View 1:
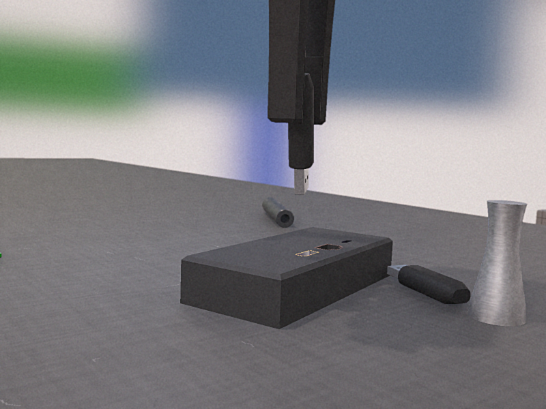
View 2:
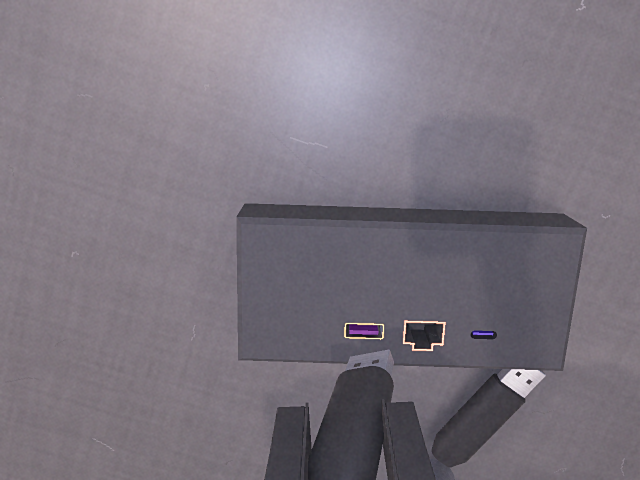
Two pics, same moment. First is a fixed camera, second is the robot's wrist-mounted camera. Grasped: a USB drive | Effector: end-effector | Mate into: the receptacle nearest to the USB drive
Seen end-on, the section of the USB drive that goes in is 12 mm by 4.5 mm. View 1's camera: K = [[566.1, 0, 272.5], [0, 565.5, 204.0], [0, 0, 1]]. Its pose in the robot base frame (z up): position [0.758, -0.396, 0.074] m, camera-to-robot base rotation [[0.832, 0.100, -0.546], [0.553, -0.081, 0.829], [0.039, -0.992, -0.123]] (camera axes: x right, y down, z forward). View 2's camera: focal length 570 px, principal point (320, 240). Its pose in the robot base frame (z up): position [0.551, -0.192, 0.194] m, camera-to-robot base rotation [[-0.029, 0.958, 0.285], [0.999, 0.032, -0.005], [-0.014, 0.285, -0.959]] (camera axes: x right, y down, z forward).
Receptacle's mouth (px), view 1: (307, 253)
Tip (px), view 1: (301, 190)
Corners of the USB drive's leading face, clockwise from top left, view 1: (299, 186), (308, 186), (304, 195), (294, 194)
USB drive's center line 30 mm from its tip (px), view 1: (301, 124)
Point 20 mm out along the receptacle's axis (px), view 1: (309, 209)
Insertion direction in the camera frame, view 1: [-0.04, 0.99, 0.12]
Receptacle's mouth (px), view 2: (364, 331)
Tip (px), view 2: (371, 359)
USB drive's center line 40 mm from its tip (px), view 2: (345, 455)
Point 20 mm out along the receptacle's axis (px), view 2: (368, 360)
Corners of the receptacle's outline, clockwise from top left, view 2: (346, 323), (383, 325), (382, 338), (345, 337)
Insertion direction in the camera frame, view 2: [0.01, -0.28, 0.96]
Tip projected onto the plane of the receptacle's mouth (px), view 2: (365, 318)
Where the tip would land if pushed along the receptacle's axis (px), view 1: (298, 251)
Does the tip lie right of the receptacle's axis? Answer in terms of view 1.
No
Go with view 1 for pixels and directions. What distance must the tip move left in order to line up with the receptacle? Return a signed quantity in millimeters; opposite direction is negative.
-3.9
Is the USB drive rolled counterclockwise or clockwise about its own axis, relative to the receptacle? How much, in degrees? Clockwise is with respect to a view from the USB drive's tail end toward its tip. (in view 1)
Counterclockwise, 21°
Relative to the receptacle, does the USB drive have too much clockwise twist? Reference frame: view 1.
No.
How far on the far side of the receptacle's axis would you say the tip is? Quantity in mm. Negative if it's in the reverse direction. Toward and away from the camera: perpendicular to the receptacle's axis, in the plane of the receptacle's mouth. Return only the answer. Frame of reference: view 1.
2.5
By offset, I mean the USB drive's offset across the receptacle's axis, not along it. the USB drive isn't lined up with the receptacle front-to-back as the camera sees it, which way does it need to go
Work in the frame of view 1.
forward, toward the camera
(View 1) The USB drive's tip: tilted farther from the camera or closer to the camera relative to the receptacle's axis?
Farther
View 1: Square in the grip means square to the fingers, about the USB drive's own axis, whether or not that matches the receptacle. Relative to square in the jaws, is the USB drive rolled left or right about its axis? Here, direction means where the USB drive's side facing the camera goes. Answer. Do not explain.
Right
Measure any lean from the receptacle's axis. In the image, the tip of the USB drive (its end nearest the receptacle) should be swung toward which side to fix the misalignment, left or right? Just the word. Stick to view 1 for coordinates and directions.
left
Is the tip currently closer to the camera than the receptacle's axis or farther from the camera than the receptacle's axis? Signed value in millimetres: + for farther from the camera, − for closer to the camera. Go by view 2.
-4.5
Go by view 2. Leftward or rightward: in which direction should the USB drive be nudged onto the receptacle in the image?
Leftward
